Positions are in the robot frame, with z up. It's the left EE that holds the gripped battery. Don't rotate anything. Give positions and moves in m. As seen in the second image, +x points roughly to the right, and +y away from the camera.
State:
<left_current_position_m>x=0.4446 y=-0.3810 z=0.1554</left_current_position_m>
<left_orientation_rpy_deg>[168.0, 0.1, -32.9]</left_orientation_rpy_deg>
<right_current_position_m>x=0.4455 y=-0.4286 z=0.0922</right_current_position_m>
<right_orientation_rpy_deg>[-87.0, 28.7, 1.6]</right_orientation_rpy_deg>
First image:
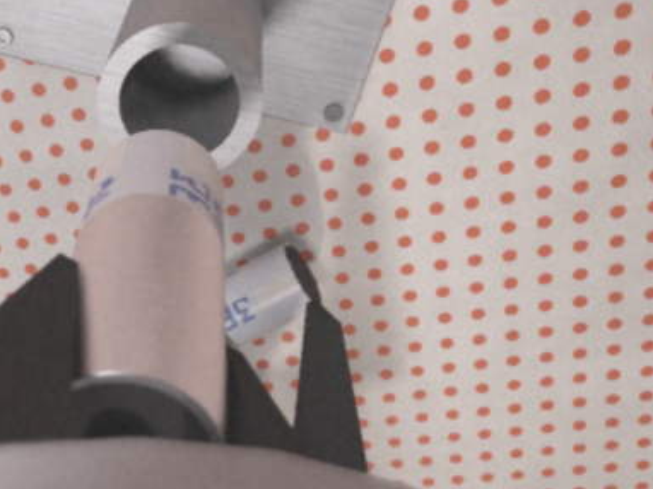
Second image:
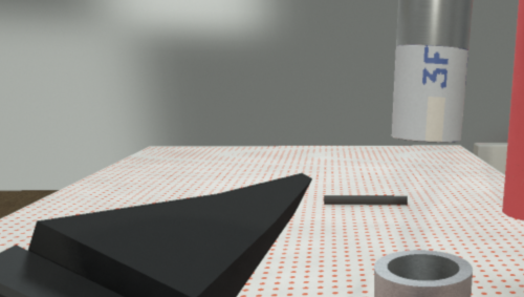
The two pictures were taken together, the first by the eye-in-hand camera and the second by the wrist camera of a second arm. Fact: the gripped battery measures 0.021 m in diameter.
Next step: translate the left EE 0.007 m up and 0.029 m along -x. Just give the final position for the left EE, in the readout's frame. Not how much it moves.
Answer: x=0.4156 y=-0.3810 z=0.1624
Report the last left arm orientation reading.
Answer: [168.0, 0.1, -32.9]
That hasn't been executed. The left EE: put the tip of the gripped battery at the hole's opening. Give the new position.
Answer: x=0.4450 y=-0.3821 z=0.1143
